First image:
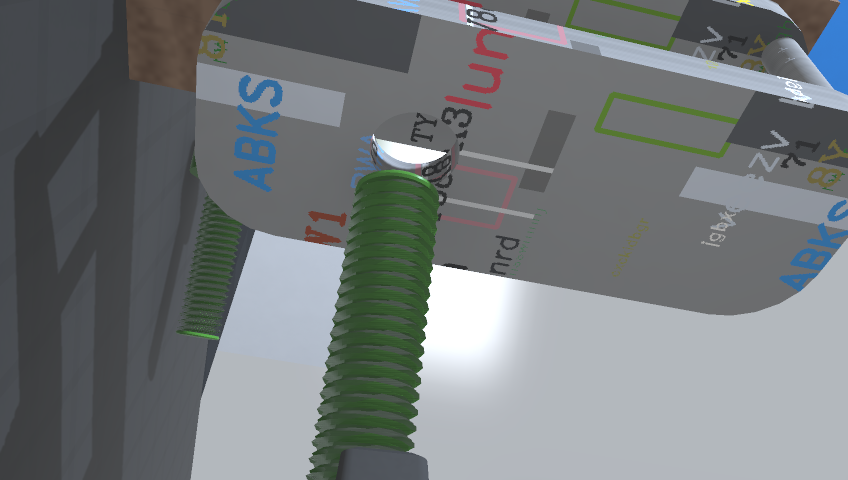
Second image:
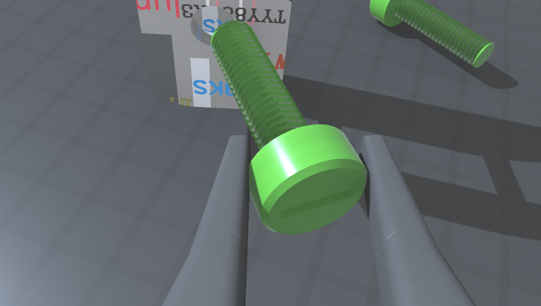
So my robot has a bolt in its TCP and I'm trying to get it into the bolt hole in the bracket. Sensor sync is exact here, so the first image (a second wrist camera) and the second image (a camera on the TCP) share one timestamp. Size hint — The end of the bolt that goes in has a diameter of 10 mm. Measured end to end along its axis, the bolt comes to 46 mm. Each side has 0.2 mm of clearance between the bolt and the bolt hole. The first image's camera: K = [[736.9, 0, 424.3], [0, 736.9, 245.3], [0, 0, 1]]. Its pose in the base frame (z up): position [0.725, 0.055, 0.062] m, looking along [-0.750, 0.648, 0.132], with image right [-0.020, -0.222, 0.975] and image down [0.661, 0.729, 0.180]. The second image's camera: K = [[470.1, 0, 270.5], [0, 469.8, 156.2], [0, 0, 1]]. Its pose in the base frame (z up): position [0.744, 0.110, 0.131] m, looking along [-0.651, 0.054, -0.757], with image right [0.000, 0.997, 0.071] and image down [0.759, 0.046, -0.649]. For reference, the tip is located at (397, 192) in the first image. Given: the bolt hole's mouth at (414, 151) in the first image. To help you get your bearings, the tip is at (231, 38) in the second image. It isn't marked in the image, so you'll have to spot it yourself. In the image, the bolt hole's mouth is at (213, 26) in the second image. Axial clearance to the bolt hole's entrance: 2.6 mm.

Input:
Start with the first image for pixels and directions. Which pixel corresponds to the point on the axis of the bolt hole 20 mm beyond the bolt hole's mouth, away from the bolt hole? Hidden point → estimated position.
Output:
(408, 272)
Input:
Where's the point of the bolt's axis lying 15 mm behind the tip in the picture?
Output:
(381, 312)
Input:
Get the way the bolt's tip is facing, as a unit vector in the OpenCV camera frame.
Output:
[0.10, -0.88, 0.47]
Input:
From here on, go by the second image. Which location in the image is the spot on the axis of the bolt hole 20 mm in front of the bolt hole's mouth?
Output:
(205, 86)
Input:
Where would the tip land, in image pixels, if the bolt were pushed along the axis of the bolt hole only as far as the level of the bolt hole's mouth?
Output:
(232, 31)
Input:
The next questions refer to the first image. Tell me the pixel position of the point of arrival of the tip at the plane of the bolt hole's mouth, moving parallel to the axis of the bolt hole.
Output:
(398, 178)
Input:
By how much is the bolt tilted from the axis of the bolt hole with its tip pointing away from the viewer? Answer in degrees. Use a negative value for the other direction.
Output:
-20.4
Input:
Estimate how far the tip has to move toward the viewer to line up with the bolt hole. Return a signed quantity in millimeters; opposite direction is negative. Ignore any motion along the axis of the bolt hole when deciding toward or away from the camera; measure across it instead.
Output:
4
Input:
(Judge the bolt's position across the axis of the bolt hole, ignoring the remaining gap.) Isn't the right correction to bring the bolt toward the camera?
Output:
Yes
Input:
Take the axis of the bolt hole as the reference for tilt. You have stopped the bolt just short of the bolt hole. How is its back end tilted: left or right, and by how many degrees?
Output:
Left, 3.0°
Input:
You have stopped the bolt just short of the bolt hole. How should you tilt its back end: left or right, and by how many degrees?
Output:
Right, 3.0°
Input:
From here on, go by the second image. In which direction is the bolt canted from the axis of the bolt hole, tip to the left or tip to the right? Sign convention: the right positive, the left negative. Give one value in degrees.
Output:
-20.5
